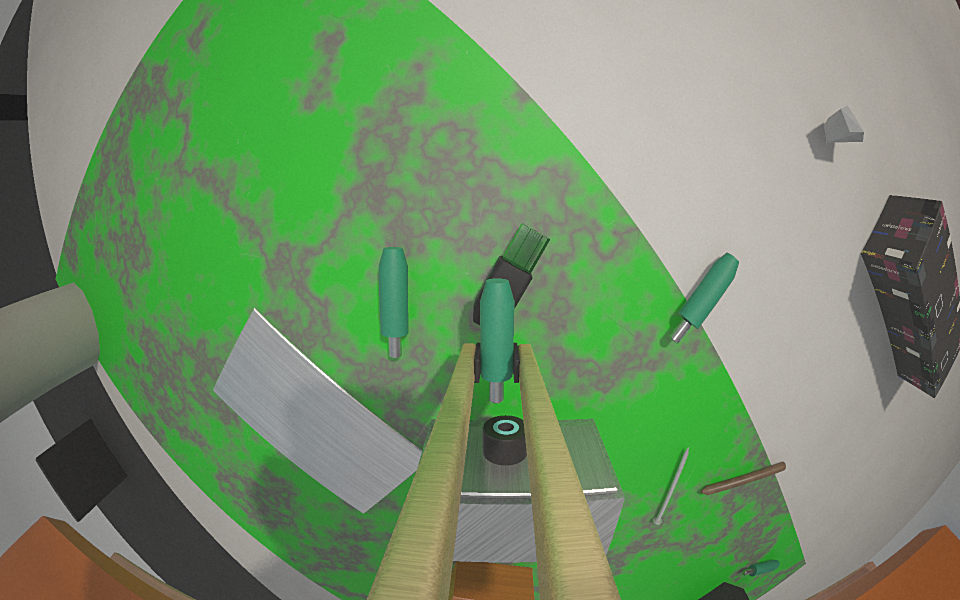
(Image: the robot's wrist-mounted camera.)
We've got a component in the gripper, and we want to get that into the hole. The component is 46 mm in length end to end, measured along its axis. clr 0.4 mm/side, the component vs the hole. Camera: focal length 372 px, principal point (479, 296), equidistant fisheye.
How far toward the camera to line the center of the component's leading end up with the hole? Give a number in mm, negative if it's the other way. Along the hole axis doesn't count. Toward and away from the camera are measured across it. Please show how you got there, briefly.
Leading end at (496, 400), hole at (506, 427)
Gap along the axis ≈ 10.5 mm
Pushed straight in, it lands at (496, 423)
Its miss has a component of 3.1 px away from the camera
Scale that way ≈ 1.45 px/mm
Offset = 3.1 / 1.45 = 2.1 mm
Answer: 2.1
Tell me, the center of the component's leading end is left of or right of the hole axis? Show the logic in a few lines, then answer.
Leading end at (496, 400), hole at (506, 427)
Gap along the axis ≈ 10.5 mm
Pushed straight in, it lands at (496, 423)
Its miss has a component of 10.1 px left
Scale that way ≈ 2.61 px/mm
Offset = 10.1 / 2.61 = 3.9 mm
Answer: left
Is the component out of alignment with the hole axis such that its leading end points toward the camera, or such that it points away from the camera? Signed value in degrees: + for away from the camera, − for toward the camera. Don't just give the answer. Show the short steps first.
Leading end at (496, 400)
30 mm back along its center line: (497, 325)
If it were straight, that would be at (497, 325)
The difference has a component of 0.2 px toward the camera
At about 0.95 px/mm, that's 0.2 / 0.95 = 0.2 mm
Its rear end leans asin(0.2 / 30) = 0° that way
Answer: 0
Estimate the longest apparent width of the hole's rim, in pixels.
16
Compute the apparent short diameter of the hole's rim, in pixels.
9
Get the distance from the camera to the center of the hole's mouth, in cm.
14.4 cm
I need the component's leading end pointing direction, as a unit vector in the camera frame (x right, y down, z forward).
[0.01, 0.97, 0.26]
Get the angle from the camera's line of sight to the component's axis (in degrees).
59
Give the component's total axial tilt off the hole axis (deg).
0
